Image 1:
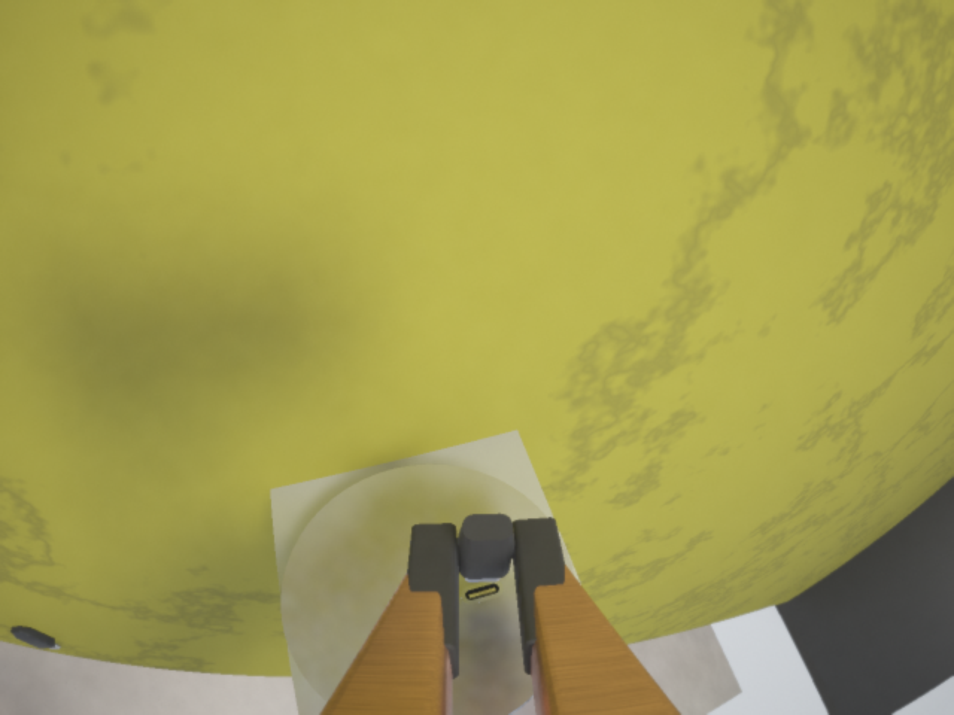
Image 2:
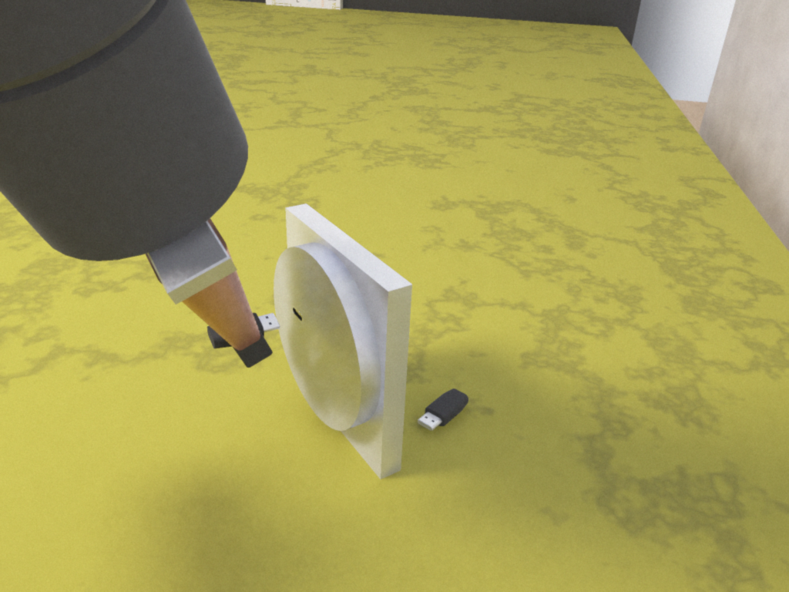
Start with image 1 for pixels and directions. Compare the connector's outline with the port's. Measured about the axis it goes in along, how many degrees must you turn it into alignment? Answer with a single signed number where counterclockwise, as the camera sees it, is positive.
+14 degrees
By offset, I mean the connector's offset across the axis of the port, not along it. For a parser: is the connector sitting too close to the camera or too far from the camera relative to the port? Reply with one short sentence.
It is too far from the camera.
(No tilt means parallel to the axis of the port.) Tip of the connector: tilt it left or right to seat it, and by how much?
Right by 4°
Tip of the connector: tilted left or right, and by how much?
Left by 4°
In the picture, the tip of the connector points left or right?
left
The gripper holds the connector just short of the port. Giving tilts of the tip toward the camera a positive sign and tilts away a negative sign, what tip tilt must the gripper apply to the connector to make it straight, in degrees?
-2°
